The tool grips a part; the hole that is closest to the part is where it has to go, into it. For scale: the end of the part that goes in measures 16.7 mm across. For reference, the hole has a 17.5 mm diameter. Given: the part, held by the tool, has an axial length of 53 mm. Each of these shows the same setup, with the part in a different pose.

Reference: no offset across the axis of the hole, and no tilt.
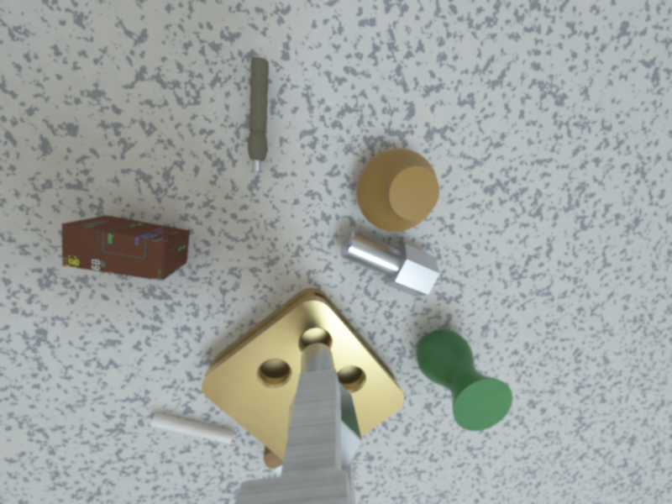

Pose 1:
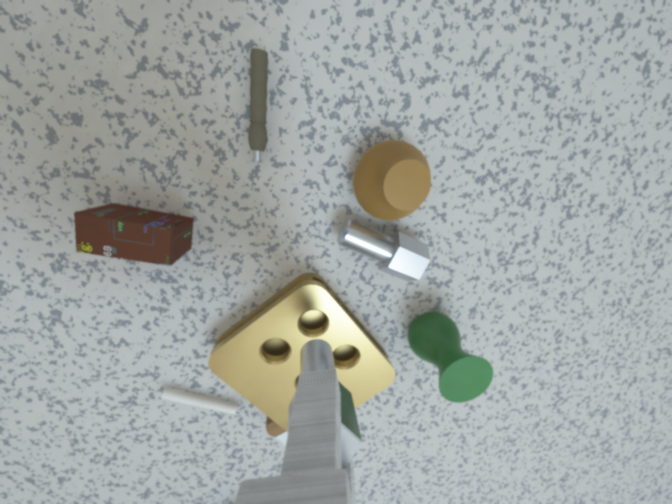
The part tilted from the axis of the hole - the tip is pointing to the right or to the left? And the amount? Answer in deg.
0°

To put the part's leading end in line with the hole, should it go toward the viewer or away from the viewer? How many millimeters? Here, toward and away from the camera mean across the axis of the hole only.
0.0 mm

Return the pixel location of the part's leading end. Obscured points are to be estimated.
[316, 350]

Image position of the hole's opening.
[313, 323]
